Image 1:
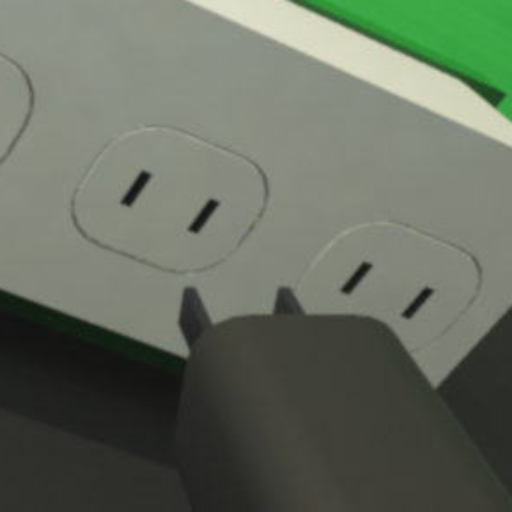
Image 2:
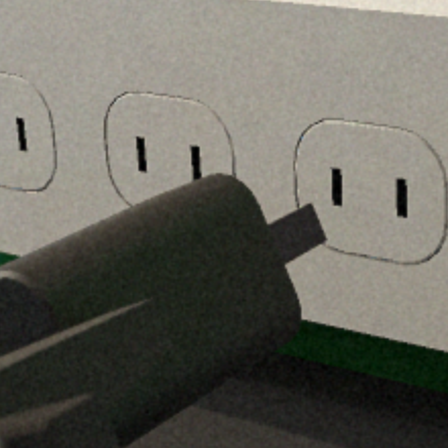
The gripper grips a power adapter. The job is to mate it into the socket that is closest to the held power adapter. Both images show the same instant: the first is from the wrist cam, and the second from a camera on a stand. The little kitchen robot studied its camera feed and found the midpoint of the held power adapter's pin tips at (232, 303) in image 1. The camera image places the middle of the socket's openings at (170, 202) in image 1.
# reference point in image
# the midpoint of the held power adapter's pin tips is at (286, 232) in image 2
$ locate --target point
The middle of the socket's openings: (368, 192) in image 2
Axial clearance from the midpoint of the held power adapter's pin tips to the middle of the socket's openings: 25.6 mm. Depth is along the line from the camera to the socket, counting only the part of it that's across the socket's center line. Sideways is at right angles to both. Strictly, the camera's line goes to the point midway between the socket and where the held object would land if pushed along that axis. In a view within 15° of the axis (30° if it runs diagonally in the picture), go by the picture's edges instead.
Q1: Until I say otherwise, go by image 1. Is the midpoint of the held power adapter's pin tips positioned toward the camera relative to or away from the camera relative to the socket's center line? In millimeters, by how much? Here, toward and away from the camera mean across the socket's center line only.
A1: 0 mm
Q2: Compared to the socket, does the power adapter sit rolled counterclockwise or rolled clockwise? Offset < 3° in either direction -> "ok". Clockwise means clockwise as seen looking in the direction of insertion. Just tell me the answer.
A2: Counterclockwise
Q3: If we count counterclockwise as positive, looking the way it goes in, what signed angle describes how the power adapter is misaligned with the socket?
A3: 25°
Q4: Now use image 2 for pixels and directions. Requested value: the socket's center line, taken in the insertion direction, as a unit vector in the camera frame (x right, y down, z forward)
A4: [0.54, -0.34, 0.77]
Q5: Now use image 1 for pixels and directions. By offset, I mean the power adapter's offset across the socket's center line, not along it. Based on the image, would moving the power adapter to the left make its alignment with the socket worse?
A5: No
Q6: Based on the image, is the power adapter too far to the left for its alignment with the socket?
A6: No
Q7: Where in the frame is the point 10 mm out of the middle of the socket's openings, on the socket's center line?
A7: (189, 240)
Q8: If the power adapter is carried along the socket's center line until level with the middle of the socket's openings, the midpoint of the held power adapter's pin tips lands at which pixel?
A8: (176, 197)
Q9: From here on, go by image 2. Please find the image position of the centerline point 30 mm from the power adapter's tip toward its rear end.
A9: (166, 297)
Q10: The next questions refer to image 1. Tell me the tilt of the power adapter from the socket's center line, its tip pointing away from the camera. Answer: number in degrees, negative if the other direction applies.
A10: 1
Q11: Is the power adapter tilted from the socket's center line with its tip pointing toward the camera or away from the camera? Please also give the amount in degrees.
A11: Away, 1°
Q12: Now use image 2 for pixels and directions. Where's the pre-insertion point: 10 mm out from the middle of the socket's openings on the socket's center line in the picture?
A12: (337, 209)
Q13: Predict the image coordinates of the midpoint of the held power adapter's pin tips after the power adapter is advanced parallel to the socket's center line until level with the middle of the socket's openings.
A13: (370, 185)
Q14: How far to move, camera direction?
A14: 1 mm away from the camera.
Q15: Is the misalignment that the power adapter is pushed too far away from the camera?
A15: No
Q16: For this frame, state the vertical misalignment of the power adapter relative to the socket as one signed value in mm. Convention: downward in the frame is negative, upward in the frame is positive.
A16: +1 mm
